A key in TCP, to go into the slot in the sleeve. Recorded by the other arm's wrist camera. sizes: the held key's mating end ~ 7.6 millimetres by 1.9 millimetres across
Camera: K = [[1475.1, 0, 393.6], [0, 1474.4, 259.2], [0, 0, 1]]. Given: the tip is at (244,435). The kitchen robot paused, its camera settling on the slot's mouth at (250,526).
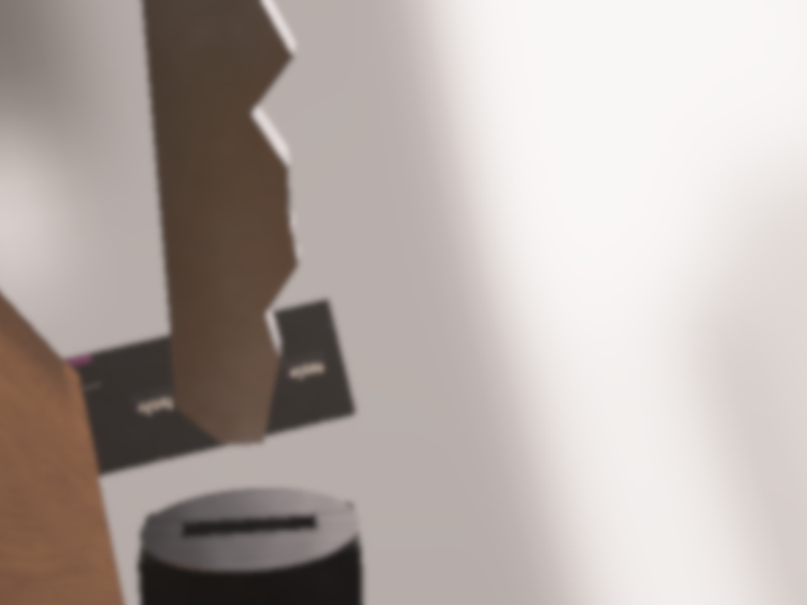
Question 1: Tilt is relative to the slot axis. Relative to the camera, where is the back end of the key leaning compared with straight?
Toward the camera

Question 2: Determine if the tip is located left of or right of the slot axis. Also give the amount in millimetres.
0 mm

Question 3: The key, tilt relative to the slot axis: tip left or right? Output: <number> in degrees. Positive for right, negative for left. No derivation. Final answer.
0

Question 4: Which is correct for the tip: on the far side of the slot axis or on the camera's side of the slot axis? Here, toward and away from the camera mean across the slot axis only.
Camera's side
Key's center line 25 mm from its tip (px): (222,43)
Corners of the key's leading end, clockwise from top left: (225,426), (263,424), (263,444), (224,446)
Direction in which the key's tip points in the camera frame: [-0.01, 0.85, 0.52]
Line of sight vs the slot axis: 69 degrees
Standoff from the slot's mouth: 7 mm
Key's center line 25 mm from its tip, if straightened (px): (223,8)
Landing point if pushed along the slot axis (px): (249,541)
